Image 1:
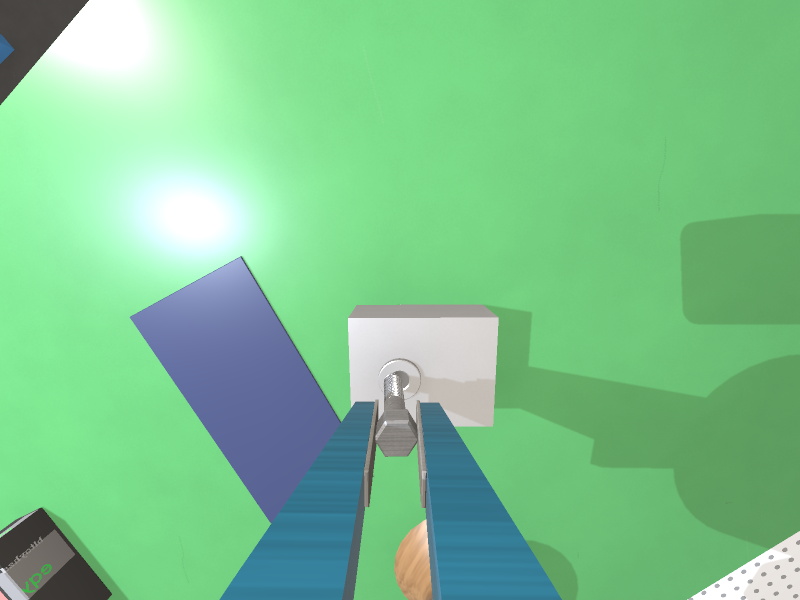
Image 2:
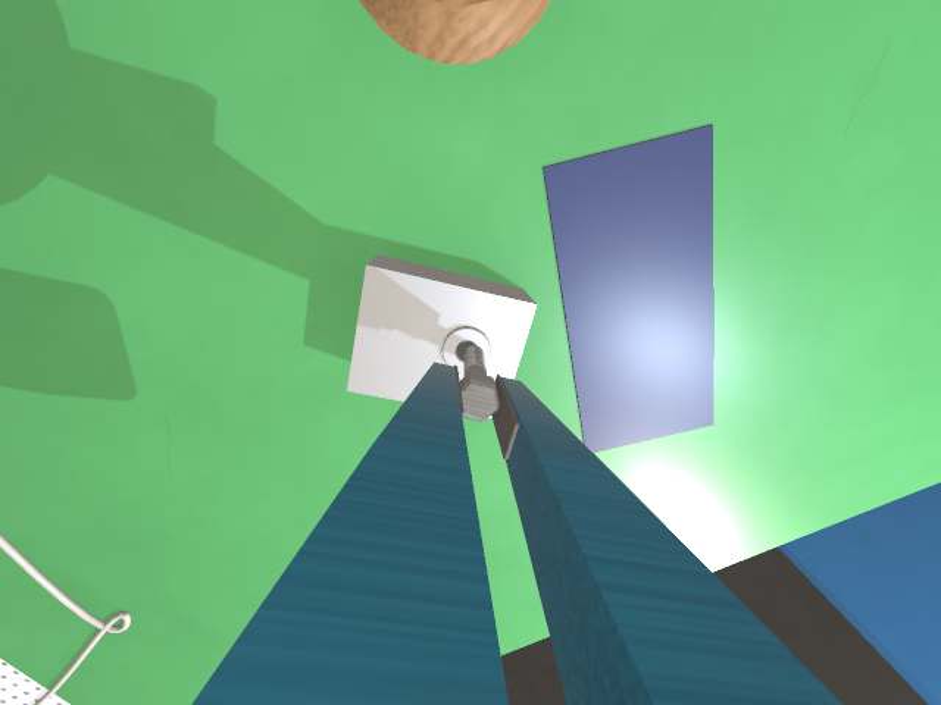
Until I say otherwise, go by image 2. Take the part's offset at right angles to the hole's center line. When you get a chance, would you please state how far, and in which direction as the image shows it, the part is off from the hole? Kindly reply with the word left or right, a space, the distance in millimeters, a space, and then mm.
right 3 mm
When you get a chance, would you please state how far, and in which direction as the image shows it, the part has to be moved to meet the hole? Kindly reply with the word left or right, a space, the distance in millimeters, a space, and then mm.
left 3 mm
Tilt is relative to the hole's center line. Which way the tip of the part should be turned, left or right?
It should be turned to the left.
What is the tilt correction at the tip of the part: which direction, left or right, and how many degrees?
Left, 2.9°
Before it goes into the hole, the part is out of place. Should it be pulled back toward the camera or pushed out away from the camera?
Pulled back
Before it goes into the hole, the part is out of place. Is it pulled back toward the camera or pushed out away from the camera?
Pushed out
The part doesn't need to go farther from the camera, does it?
No, it doesn't.
